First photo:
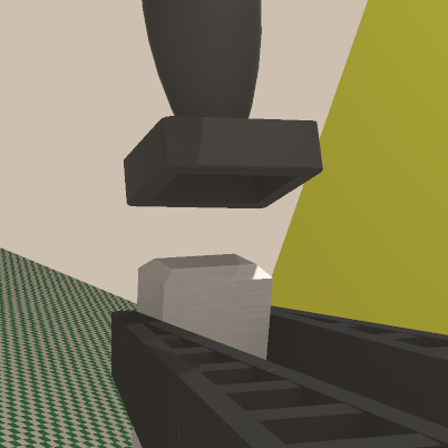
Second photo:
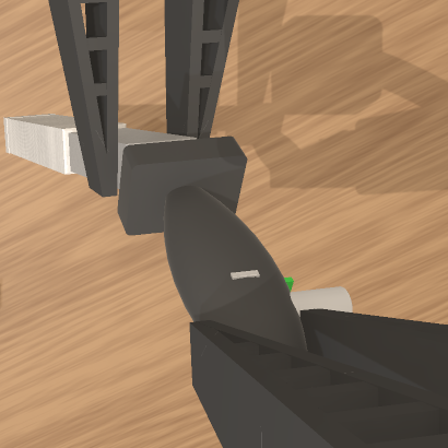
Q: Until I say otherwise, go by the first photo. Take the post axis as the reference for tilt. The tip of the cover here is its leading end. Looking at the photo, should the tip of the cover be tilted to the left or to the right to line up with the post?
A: To the left.

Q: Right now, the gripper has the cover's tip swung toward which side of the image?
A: Right

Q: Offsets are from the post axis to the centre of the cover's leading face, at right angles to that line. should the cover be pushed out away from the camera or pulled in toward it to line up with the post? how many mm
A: pulled in toward the camera, 1.9 mm

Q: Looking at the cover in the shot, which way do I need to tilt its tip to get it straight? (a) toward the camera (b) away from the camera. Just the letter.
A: b

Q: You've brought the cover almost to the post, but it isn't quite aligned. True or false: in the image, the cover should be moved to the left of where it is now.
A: True

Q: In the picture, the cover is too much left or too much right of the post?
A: Too much right
